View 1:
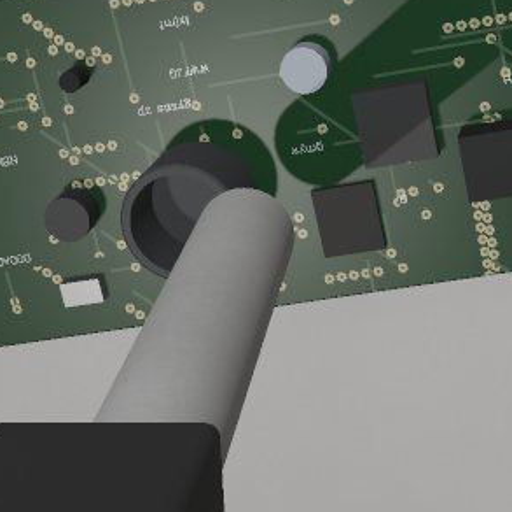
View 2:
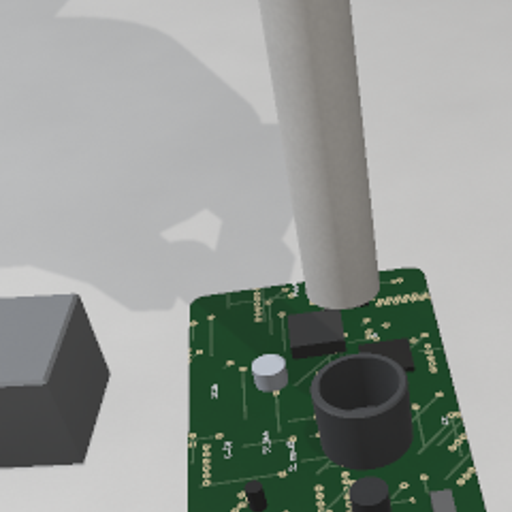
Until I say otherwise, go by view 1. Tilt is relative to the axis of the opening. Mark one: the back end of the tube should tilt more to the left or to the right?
left
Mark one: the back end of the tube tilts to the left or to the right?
right
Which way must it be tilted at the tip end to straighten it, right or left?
right
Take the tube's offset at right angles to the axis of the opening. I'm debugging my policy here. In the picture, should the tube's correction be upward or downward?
Downward
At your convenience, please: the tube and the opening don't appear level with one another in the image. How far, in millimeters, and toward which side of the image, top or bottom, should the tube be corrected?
Toward the bottom, 2.4 mm
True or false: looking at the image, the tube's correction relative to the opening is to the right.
False
